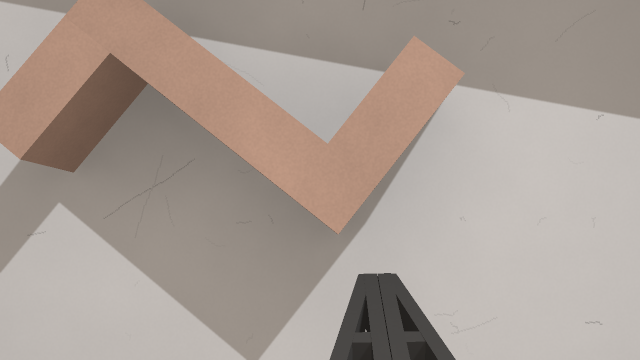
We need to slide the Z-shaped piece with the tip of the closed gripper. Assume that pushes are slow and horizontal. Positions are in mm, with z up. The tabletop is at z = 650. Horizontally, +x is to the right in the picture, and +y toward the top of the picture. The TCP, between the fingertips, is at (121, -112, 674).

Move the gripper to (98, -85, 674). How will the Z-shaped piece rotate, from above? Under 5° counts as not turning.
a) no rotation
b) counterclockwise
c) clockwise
a
